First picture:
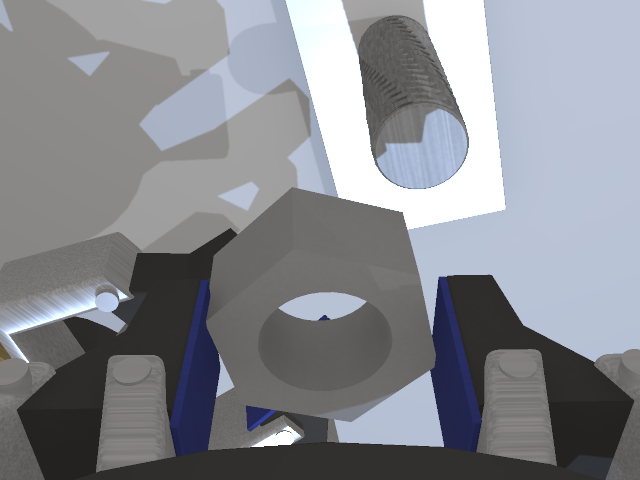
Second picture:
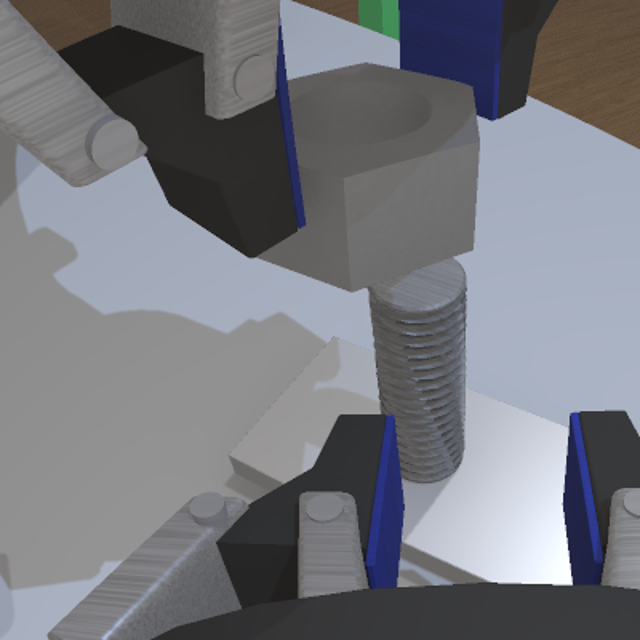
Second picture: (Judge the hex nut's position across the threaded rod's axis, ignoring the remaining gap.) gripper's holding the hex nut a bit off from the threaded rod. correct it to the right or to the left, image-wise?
to the right
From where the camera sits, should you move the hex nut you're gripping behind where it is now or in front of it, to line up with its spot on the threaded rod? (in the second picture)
Behind
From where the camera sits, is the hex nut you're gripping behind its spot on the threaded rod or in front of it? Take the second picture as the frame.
In front
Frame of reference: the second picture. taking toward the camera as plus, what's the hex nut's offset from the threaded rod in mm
+20.5 mm
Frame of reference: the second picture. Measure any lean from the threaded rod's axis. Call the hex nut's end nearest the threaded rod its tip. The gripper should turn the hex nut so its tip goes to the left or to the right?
So the tip goes to the right.
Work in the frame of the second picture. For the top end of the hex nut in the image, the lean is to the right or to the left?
right
